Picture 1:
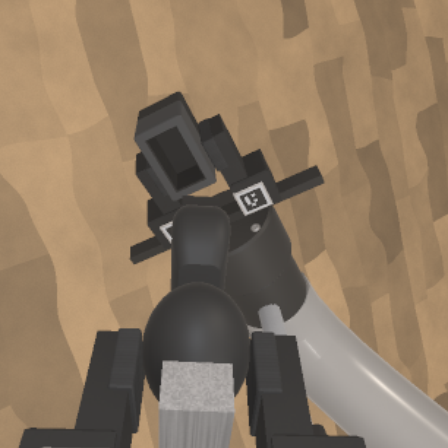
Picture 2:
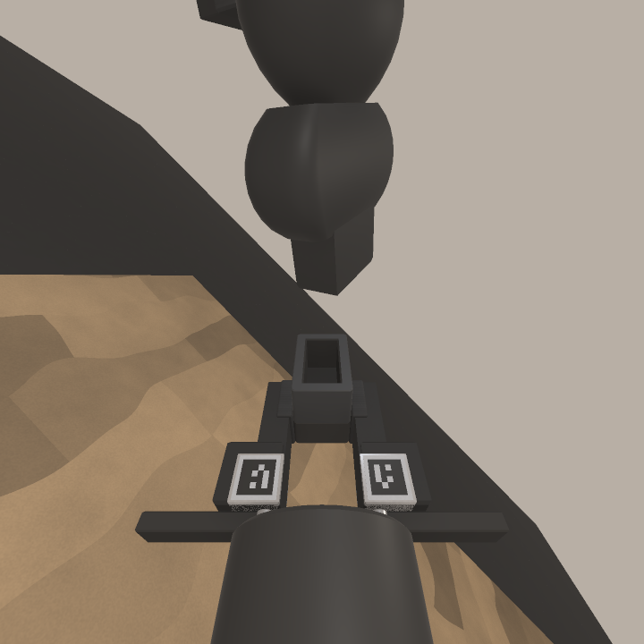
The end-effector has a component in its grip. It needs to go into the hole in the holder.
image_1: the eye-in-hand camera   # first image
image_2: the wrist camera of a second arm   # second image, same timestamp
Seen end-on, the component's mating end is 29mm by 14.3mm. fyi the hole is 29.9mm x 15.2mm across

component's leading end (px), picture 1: (199, 224)
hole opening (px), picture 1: (176, 160)
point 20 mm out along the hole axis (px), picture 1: (176, 180)
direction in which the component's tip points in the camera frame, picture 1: [0.02, -0.60, 0.80]
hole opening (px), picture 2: (322, 358)
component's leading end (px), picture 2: (337, 273)
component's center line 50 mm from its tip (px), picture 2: (328, 88)
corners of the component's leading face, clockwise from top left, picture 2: (299, 288), (338, 256), (371, 261), (337, 295)
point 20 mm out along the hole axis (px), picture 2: (322, 321)
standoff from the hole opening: 4.57 cm
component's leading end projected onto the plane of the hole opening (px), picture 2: (334, 373)
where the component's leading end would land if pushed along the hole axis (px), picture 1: (195, 172)
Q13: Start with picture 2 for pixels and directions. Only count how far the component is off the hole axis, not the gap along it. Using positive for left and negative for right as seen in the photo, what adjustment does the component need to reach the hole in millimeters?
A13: +5.7 mm
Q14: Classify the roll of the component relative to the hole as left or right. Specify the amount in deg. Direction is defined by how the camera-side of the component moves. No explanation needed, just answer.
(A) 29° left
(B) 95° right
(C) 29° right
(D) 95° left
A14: A
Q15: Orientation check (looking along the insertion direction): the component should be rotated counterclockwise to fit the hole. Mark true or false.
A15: True
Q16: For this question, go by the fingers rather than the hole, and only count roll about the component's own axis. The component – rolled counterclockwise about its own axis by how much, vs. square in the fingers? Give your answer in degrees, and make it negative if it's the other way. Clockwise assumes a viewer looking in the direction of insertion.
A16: -2
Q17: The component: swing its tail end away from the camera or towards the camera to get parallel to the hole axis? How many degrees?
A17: away, 2°
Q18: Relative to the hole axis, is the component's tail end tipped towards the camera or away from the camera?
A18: towards
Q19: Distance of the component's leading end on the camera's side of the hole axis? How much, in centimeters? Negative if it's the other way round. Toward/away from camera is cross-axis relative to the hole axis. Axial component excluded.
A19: 0.98
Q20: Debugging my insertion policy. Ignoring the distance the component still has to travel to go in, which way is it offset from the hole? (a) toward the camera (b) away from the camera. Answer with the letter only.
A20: a
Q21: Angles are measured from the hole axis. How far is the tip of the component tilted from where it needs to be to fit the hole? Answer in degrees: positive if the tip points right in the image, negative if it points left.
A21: +4°
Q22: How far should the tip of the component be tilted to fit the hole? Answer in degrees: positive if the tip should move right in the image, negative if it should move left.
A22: -4°
